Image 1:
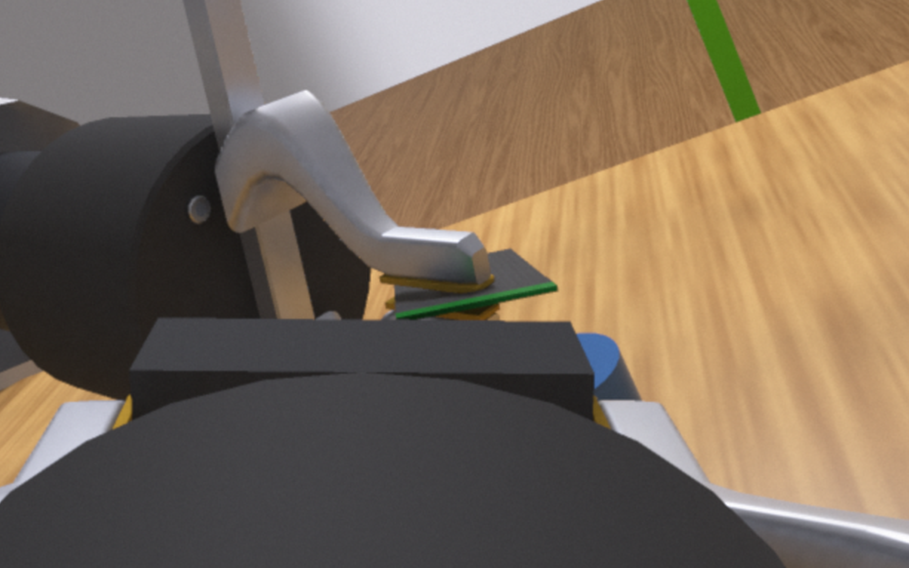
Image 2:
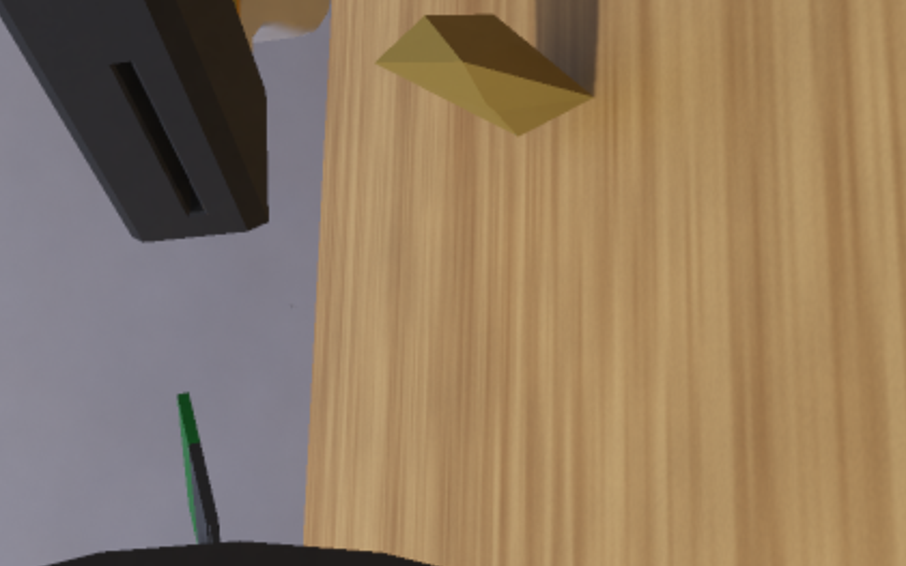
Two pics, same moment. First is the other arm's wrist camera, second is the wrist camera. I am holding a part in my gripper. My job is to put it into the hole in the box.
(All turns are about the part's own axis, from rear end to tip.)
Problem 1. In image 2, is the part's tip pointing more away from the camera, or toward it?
away
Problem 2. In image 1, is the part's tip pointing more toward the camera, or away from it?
toward
